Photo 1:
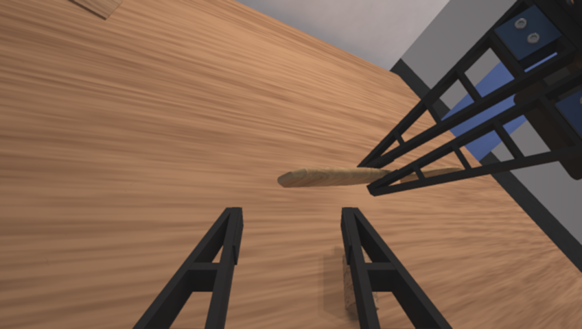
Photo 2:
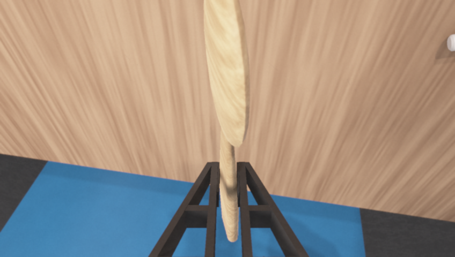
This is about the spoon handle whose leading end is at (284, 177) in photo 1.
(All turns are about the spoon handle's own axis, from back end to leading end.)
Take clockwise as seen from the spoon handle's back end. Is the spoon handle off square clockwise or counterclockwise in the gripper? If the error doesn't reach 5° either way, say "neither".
Counterclockwise
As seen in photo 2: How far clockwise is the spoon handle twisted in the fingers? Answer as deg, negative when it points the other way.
-15
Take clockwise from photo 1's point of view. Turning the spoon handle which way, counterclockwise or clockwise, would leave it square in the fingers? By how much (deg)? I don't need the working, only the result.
Counterclockwise, 15°
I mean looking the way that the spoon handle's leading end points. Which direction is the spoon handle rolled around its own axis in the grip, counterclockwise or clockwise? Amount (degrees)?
Counterclockwise, 15°
